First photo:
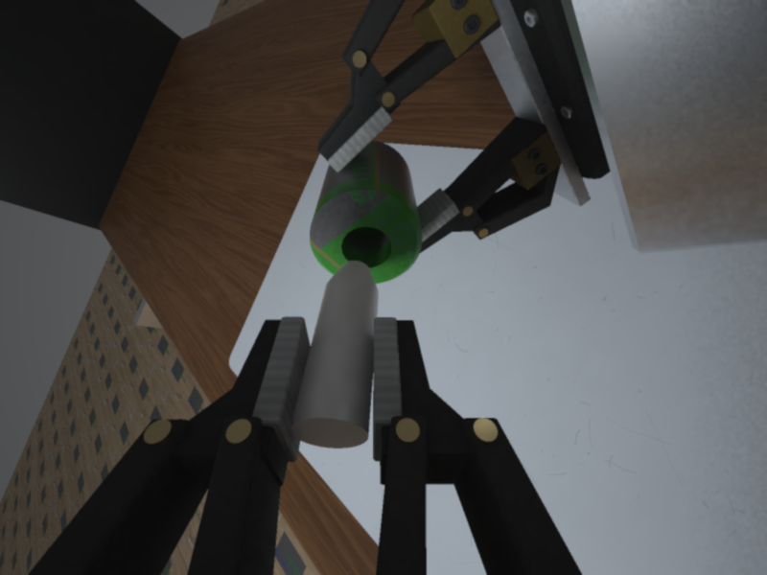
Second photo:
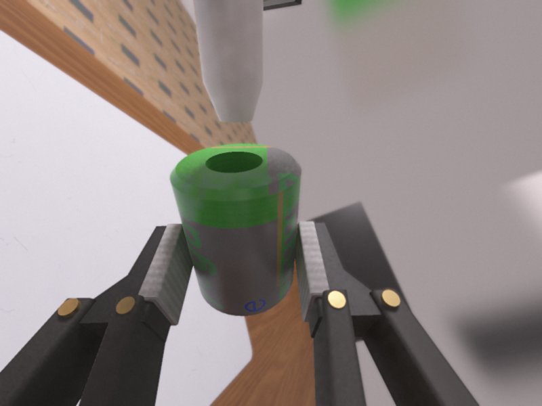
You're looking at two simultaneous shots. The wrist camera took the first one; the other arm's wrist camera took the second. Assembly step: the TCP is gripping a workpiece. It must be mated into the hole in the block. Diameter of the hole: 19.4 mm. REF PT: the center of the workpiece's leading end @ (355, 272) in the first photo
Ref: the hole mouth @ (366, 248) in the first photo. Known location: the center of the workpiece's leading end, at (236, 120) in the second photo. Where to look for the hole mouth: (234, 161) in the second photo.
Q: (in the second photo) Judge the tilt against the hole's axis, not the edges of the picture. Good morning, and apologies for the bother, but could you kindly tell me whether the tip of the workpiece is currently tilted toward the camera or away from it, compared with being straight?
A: Toward

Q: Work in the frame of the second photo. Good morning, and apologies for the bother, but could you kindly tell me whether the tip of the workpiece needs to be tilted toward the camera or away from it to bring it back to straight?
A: Away

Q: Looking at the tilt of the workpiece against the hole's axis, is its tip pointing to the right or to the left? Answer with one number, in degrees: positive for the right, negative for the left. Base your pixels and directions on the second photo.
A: -1

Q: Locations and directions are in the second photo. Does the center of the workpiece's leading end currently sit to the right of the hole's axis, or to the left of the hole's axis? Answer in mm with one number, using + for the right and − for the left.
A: +1.8

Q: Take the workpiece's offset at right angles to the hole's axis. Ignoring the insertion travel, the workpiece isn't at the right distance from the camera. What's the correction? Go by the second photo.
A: Bring it closer to the camera.

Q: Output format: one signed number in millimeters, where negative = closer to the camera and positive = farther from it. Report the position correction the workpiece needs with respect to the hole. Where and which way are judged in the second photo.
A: -3.6

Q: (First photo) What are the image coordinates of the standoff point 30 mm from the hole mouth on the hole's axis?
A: (364, 303)

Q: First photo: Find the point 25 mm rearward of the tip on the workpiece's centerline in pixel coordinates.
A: (346, 326)

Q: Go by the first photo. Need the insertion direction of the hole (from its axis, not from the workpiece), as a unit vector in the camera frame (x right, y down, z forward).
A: [-0.02, -0.67, 0.74]

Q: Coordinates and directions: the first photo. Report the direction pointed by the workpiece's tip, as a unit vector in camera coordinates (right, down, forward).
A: [0.04, -0.70, 0.71]

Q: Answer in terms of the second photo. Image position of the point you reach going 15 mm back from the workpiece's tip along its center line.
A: (232, 66)

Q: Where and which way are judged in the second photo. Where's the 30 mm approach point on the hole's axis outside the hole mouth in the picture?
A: (224, 55)

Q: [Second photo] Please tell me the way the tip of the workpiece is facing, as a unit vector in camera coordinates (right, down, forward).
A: [0.00, 0.88, 0.48]

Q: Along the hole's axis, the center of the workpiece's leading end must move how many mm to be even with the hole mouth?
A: 12.6 mm

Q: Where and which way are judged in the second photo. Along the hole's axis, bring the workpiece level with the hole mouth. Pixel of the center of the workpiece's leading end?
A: (239, 157)

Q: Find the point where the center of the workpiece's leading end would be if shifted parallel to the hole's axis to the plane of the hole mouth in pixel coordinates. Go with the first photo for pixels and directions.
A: (357, 251)
